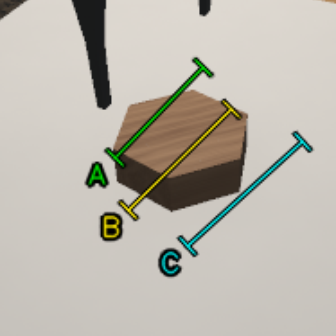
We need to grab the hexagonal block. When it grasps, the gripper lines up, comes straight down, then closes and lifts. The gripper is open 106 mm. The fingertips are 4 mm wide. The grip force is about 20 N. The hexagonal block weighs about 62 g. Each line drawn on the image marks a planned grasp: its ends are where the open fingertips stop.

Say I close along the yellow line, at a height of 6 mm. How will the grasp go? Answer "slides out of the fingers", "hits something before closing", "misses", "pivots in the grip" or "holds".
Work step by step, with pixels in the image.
Open fingertips: (128, 210) and (231, 109)
Way in: clear.
The fingers overlap it by 18 mm from their tips.
Width at the pads: 70 mm
Once gripped, the pads press on it about 5° from head-on.
Weight: about 62 g
Center of mass: (182, 147), 1 mm horizontally from the middle of where it's gripped
The pads can hold that.
Answer: holds
